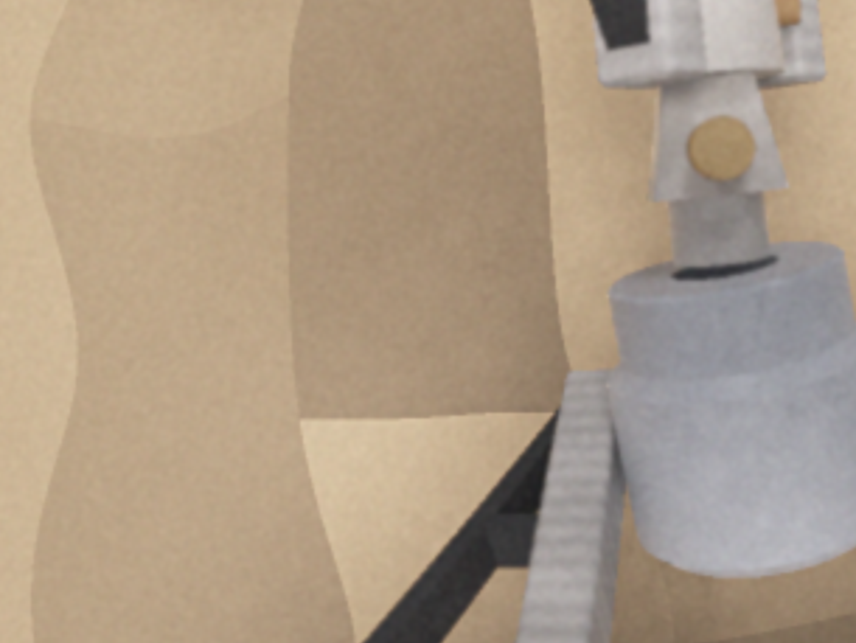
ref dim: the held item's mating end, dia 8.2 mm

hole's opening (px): (725, 267)
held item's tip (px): (721, 260)
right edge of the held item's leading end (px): (768, 255)
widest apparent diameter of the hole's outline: 110 px
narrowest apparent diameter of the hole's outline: 19 px
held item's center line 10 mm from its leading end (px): (710, 143)

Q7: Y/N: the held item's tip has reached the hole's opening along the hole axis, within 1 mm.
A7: yes
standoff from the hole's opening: 0.06 cm
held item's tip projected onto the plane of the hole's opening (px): (723, 267)

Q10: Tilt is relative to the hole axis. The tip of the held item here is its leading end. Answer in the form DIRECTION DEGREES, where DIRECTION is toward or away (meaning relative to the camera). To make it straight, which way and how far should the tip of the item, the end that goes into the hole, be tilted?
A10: away 4.9

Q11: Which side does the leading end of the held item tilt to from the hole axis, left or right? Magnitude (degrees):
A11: left, 4.0°

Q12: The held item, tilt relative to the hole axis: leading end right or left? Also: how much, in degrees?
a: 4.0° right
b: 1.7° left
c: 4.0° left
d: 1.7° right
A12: c
